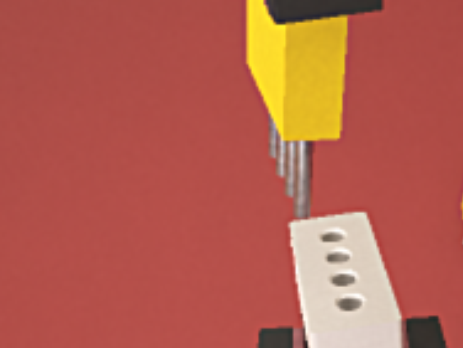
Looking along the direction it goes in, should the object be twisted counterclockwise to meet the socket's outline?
No.
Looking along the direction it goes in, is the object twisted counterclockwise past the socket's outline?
Yes.
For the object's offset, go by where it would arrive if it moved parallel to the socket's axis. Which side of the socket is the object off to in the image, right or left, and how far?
Left, 5.1 mm
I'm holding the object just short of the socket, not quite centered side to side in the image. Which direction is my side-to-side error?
Leftward.
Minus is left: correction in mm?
5.1 mm
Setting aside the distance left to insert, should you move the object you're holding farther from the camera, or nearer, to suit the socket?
Nearer
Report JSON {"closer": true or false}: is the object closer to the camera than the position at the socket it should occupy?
{"closer": false}
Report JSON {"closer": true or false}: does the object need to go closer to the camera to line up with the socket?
{"closer": true}
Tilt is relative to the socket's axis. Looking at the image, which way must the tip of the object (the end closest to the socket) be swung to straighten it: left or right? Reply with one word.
right
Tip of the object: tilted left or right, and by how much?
Left by 8°
